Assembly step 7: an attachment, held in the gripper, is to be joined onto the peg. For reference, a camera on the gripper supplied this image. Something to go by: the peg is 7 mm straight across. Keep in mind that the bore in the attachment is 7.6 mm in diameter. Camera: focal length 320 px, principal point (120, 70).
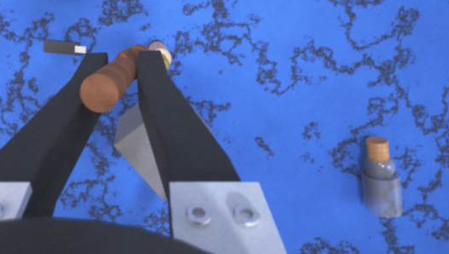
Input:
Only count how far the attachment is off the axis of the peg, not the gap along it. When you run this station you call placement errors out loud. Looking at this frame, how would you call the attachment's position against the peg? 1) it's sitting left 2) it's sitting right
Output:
1

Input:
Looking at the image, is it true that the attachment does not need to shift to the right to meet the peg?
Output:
No

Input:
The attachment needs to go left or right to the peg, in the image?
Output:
Right

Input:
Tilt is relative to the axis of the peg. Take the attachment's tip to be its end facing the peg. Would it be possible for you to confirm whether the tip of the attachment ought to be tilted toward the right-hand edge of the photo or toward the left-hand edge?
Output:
It ought to be tilted toward the left-hand edge.

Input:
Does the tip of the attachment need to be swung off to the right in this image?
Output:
No.

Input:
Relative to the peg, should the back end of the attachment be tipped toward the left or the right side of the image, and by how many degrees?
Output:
Toward the right side, 8 degrees

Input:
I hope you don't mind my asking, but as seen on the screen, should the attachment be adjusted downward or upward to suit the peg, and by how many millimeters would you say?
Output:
Downward, 5.3 mm
